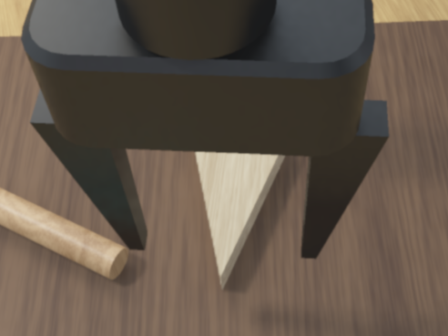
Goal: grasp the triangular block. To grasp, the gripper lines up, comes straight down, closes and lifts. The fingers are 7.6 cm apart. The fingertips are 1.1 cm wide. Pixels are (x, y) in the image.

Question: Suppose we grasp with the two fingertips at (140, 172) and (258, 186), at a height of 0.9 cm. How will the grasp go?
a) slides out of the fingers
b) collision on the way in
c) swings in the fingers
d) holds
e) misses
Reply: b
